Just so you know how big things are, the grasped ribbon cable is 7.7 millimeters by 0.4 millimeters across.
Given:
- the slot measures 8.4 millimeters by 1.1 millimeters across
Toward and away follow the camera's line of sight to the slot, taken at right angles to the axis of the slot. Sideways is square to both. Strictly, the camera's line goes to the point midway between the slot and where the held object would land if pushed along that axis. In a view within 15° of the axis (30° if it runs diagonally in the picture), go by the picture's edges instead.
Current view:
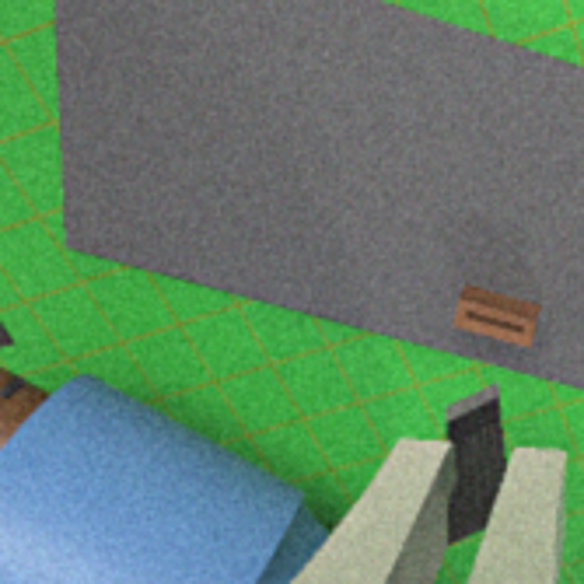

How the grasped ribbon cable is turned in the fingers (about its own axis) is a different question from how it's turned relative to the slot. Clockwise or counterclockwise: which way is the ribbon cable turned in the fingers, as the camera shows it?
counterclockwise
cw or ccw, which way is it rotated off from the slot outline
ccw
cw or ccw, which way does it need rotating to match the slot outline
cw
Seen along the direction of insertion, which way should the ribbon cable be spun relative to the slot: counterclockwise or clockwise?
It should be spun clockwise.
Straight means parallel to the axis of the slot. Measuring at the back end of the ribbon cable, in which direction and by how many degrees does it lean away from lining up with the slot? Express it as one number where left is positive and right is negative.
-9.9°
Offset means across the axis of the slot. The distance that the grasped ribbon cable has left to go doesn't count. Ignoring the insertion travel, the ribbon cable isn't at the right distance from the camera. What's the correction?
Bring it closer to the camera.
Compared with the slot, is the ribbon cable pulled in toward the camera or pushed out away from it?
Pushed out
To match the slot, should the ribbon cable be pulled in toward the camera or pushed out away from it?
Pulled in
